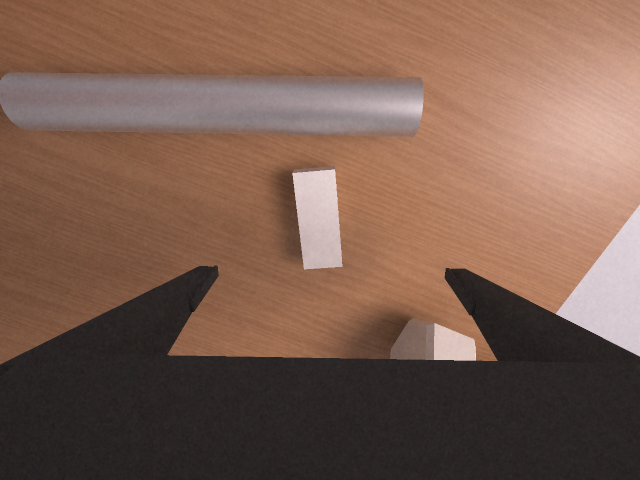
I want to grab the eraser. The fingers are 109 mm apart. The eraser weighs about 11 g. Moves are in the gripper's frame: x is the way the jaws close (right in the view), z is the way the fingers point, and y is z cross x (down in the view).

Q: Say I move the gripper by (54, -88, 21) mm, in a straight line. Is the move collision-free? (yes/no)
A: no

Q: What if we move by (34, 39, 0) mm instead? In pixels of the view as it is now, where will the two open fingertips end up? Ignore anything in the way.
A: (291, 337) and (503, 341)
